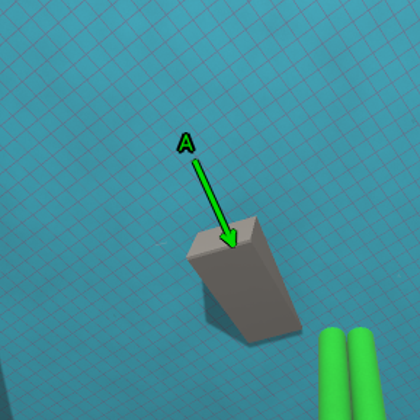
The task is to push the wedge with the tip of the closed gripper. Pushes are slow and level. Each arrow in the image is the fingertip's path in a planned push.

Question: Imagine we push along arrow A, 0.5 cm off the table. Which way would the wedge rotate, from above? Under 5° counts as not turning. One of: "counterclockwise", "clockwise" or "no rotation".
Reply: no rotation
